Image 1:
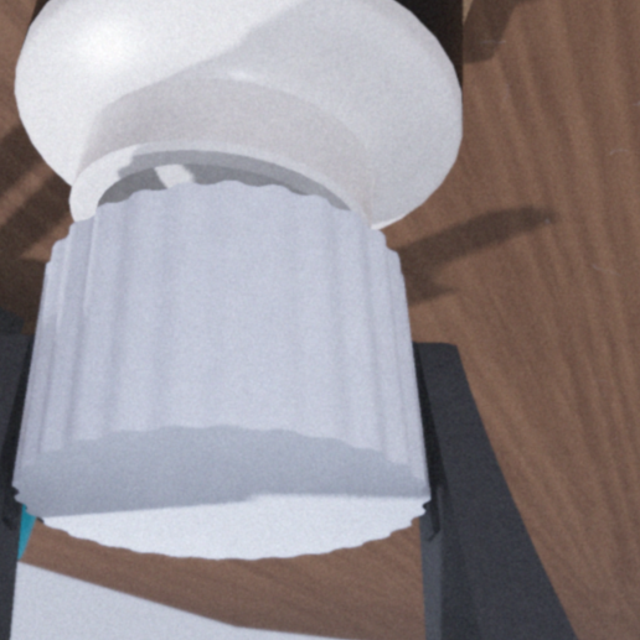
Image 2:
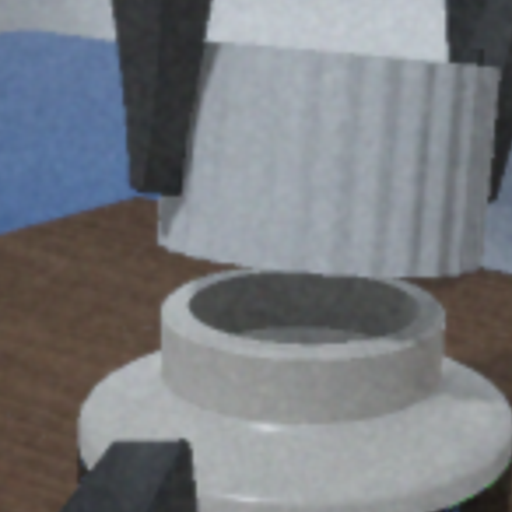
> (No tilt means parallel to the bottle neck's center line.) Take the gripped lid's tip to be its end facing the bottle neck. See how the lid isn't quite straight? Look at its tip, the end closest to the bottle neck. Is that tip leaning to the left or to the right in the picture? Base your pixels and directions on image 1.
Left

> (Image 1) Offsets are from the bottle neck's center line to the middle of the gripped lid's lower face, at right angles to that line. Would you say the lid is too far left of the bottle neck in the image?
No

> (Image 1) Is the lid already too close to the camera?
No

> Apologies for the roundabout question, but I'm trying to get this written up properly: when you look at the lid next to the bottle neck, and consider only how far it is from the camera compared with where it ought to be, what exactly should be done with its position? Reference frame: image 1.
Move it closer to the camera

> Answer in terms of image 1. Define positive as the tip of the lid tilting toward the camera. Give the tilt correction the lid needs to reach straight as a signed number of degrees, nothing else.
7

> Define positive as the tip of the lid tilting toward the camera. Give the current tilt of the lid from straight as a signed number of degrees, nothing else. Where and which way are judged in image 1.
-7
